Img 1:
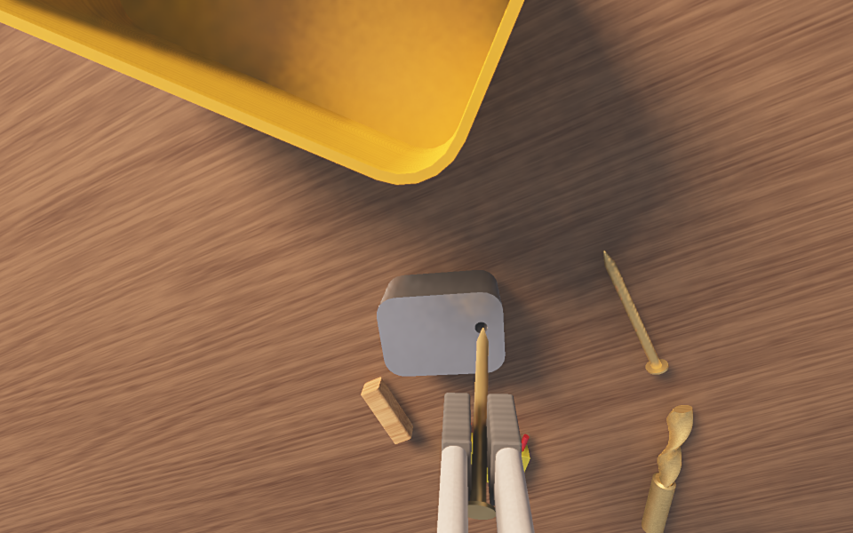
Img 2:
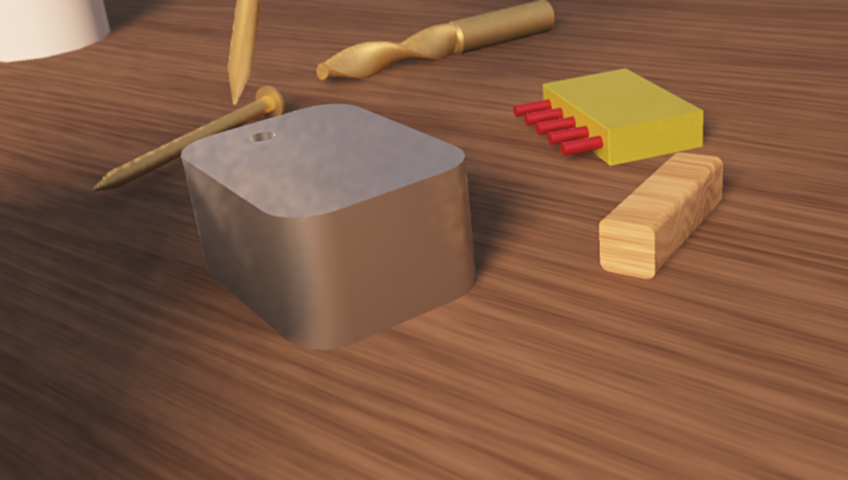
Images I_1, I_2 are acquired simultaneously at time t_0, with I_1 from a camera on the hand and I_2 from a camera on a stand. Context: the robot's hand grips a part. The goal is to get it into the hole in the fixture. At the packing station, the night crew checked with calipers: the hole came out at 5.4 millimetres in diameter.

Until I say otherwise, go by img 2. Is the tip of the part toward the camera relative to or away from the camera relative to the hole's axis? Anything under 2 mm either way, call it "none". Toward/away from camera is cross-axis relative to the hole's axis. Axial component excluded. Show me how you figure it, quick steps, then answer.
Img 2: tip at [234, 103], hole at [261, 136]
Img 1: tip at [483, 328], hole at [481, 327]
Let g be the gap along the axis, d the offset away from img 2's camera, and s the offset to the right in img 2
s ≈ -4.0 mm
In img 2 it looks 7.2 mm out along the axis: 0.95 g + 0.32 d = 7.2
In img 1 it looks 0.8 mm across the axis (right is positive): 0.92 d - 0.38 s = 0.8
Solving: g = 7.8 mm, d = -0.8 mm
=> none
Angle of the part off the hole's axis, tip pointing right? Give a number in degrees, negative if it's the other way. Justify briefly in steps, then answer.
Tip at [234, 103]
10 mm back along its center line: [241, 53]
If it were straight, that would be at [225, 53]
The difference has a component of 16.5 px right
At about 5.27 px/mm, that's 16.5 / 5.27 = 3.1 mm
Its tail end leans asin(3.1 / 10) = 18° that way, so its tip points left
=> -18
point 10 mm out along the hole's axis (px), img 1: [482, 340]
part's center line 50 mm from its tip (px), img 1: [479, 450]
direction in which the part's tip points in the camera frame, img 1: [0.13, -0.64, 0.76]
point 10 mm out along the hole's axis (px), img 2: [253, 88]
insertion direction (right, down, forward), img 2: [0.10, 0.90, 0.43]
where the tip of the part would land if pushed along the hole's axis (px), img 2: [242, 141]
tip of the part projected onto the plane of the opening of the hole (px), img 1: [482, 319]
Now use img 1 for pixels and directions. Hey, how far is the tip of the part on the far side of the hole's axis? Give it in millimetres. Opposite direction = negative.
-4.0
